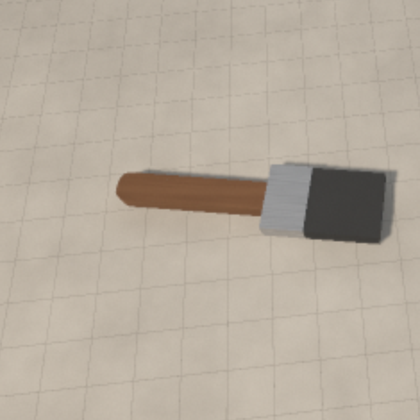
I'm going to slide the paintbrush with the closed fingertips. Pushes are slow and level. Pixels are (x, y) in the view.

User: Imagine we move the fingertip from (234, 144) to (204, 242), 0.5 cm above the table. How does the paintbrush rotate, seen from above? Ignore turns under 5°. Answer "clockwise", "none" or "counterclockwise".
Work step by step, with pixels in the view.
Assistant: In the view, it goes mostly down.
The center of mass is at (272, 199).
The push's line passes left of the center of mass.
Pushing down, left of the center of mass, turns it counterclockwise.
Answer: counterclockwise
